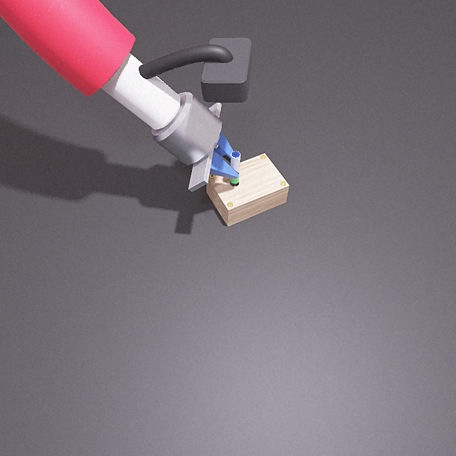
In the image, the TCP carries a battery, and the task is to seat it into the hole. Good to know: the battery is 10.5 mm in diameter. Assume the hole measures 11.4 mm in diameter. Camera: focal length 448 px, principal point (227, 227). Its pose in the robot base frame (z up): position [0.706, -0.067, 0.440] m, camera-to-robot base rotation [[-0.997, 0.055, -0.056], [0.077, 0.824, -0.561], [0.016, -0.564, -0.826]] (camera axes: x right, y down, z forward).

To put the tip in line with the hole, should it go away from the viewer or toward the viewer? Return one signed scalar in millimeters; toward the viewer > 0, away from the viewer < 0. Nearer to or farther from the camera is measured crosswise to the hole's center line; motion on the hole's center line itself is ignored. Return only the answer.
0.0
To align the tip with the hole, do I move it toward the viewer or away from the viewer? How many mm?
0.0 mm
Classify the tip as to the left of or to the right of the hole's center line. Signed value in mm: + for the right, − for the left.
0.0
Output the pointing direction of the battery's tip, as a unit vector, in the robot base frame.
[0.00, 0.00, -1.00]
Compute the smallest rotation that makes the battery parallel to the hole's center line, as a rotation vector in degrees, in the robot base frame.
[0, 0, 0]
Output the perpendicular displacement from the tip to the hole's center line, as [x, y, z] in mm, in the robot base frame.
[0.0, 0.0, 0.0]
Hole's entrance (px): (234, 182)
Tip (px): (234, 180)
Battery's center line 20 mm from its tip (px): (235, 169)
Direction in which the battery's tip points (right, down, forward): [-0.02, 0.56, 0.83]
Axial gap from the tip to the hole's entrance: 4.3 mm
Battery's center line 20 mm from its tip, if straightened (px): (235, 169)
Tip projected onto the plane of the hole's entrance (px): (234, 182)
